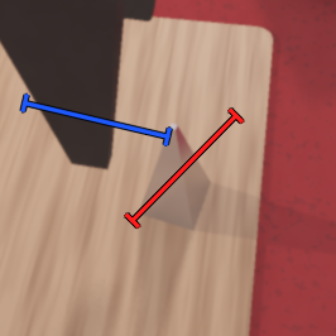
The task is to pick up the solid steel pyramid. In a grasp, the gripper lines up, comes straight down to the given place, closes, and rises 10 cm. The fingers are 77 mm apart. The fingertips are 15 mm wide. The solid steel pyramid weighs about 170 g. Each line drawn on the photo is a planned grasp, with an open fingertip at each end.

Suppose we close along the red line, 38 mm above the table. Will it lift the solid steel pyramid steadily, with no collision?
Yes
